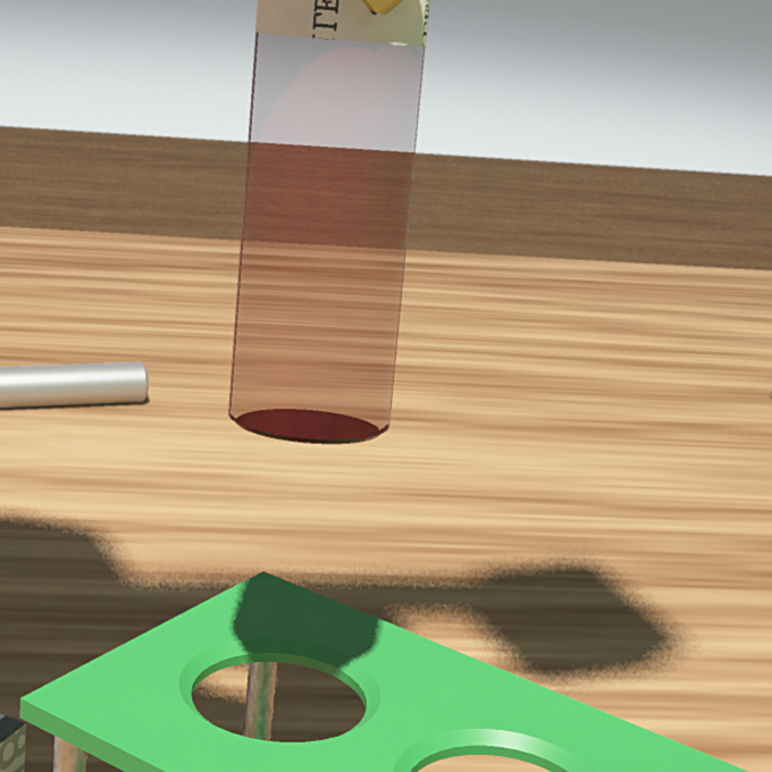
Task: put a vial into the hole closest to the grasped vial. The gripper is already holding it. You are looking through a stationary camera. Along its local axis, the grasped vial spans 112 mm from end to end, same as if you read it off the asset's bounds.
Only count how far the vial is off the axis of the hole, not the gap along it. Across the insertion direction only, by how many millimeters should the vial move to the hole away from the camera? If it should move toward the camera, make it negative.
+2 mm
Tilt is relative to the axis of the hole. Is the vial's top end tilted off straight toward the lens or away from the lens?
Away from the lens, 8.4 degrees.
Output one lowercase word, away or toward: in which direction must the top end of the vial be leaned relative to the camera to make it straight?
toward
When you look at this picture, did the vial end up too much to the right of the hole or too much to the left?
right
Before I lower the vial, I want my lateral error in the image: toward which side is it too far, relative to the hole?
The right.
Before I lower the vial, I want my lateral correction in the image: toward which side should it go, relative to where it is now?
The left.
